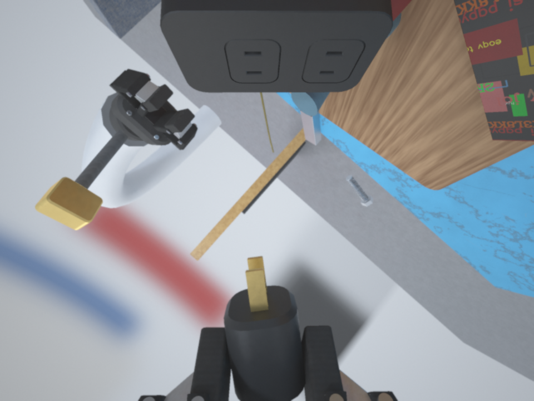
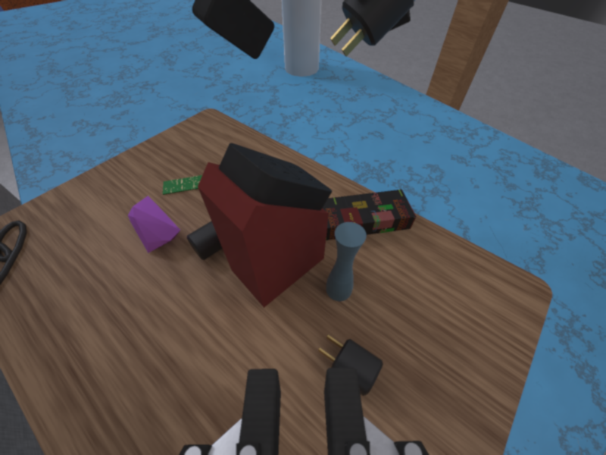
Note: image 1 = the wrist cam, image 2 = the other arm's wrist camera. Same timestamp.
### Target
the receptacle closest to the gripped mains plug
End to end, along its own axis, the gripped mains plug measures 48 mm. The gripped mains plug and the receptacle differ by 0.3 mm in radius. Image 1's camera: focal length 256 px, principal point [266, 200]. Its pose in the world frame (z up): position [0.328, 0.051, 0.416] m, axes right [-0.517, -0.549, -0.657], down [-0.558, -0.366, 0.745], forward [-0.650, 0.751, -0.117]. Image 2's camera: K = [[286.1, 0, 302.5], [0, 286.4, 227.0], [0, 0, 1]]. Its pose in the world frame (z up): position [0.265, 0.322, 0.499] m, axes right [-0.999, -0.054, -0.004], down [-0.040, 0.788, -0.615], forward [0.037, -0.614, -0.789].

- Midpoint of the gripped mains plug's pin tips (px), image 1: [254, 262]
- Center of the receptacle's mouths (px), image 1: [253, 64]
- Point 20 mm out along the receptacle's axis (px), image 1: [253, 106]
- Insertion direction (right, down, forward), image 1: [-0.01, -0.99, 0.14]
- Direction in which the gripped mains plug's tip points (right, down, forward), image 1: [-0.13, -0.98, -0.13]
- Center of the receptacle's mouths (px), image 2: [280, 168]
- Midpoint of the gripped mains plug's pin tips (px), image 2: [338, 48]
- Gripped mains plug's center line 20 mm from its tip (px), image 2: [362, 21]
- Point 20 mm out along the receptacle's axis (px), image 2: [293, 143]
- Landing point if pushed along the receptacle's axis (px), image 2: [277, 165]
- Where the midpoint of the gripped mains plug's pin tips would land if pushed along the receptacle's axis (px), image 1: [253, 57]

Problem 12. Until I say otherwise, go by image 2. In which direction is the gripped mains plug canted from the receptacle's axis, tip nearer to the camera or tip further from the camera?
Further

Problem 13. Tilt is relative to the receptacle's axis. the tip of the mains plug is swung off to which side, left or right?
left

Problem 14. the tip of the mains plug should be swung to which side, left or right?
right

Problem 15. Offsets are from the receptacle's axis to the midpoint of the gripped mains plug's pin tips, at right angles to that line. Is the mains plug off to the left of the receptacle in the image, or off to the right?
It's off to the left.

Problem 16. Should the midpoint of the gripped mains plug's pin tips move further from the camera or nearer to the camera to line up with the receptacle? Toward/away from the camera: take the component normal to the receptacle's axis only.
Nearer

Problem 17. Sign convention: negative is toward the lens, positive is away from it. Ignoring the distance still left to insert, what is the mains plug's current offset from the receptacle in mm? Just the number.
2.7
